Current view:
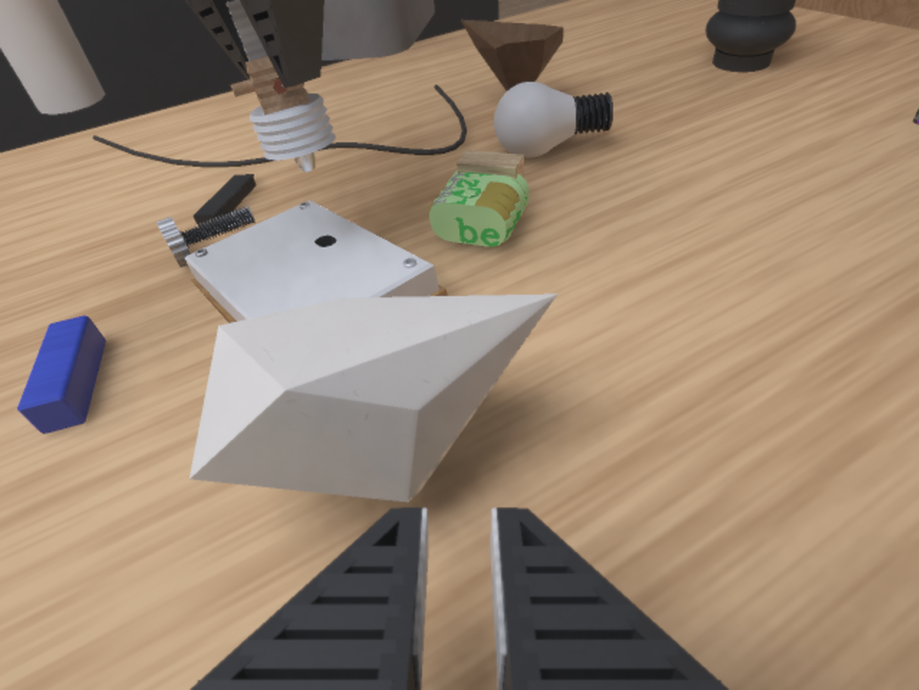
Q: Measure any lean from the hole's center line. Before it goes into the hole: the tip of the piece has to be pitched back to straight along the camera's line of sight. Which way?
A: Away from the lens

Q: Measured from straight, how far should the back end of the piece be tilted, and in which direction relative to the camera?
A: 3°, toward the camera

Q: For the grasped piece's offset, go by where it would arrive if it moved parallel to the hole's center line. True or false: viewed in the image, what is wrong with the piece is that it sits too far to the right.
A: True

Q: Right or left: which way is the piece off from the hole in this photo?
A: It's off to the right.

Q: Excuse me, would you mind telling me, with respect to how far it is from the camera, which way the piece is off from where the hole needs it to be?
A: Too near the camera

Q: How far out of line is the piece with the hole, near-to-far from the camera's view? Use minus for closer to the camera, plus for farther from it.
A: -2.9 mm
